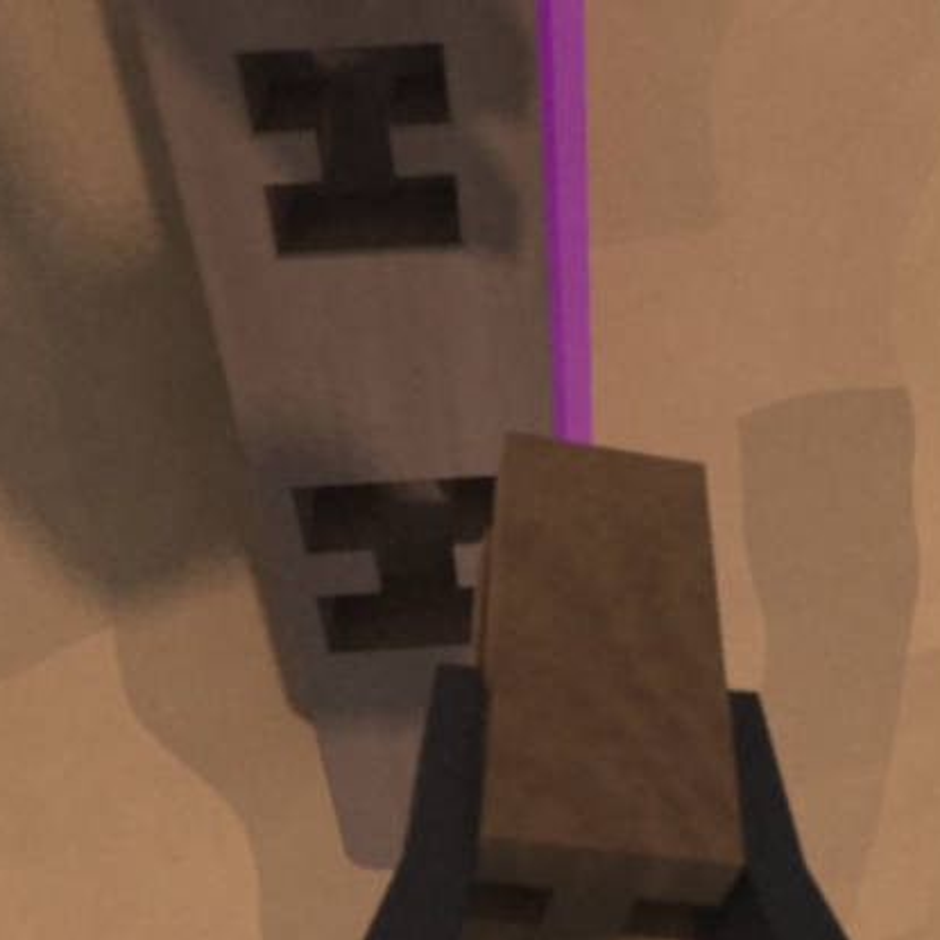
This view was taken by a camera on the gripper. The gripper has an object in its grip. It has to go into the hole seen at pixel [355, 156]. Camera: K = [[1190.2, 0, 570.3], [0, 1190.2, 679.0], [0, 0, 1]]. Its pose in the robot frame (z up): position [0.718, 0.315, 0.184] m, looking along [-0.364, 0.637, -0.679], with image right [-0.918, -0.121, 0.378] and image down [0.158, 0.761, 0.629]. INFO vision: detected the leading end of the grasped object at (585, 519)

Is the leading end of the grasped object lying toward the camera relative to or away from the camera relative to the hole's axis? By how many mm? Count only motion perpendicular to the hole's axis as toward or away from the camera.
27.9 mm away
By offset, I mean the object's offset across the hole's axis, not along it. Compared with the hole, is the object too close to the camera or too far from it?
Too far
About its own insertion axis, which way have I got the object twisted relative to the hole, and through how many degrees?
Clockwise, through 13 degrees.
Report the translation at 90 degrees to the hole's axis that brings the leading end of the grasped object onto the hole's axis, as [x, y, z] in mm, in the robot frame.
[28.3, -25.8, -7.9]
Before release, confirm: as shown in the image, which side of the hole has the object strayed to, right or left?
Right
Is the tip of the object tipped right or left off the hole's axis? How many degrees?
3° right
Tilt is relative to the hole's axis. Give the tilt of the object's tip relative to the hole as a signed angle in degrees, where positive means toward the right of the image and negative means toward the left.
+3°
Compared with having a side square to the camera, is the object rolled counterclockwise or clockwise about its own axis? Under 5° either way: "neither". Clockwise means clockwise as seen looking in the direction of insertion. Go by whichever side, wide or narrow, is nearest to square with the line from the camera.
clockwise
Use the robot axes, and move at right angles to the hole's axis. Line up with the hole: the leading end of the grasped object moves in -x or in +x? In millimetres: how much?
28.3 mm +x
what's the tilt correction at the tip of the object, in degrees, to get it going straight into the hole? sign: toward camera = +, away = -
-8°
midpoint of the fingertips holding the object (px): (583, 724)
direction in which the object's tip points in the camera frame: [0.00, -0.78, 0.62]
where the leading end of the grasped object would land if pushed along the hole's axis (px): (566, 366)
